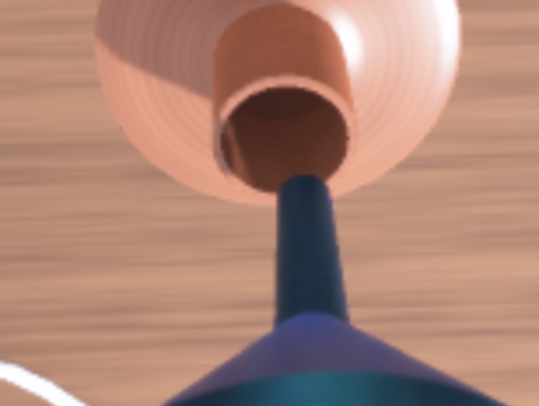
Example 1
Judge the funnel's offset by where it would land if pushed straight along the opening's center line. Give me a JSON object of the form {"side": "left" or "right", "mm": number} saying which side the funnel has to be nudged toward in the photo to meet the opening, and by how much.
{"side": "left", "mm": 2.3}
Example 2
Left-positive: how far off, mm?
-2.3 mm
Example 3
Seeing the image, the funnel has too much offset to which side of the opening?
The right
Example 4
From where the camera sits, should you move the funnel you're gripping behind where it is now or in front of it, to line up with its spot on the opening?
In front
